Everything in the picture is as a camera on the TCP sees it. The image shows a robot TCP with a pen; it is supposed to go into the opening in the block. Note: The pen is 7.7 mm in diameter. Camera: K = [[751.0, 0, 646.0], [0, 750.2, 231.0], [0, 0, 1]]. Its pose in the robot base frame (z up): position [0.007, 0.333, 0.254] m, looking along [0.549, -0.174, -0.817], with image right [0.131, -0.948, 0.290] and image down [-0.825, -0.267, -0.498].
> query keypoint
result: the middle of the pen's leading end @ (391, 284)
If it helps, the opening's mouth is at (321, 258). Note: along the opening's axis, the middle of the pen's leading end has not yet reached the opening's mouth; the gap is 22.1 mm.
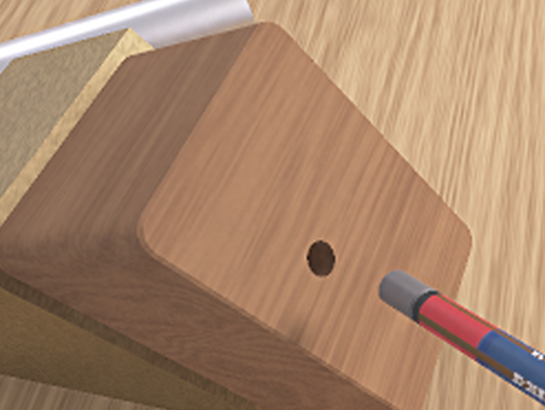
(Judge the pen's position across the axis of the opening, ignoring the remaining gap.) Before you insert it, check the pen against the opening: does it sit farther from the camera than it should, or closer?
Closer
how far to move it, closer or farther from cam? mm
farther, 3.3 mm
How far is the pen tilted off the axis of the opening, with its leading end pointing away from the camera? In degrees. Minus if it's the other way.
+15
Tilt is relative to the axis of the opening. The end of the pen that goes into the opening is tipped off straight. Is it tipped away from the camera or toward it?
away
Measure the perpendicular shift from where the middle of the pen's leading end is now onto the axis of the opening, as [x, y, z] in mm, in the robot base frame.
[7.8, 0.8, 1.1]
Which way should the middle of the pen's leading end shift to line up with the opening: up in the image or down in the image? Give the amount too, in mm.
Up, 7.2 mm
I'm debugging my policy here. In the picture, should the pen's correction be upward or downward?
Upward
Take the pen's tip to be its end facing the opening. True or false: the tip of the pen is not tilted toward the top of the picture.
False
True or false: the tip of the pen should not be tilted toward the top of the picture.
True
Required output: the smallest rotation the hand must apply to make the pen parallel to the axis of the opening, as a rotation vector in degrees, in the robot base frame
[-2, 17, 22]
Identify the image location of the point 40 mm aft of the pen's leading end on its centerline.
(516, 362)
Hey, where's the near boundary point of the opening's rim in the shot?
(307, 259)
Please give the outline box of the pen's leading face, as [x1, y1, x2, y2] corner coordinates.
[379, 272, 402, 296]
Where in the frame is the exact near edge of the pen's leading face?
(380, 284)
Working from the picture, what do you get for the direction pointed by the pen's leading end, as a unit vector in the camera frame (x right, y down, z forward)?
[-0.77, -0.33, 0.54]
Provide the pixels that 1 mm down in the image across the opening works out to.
4.3
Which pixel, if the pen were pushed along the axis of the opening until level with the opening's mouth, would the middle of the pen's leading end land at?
(312, 290)
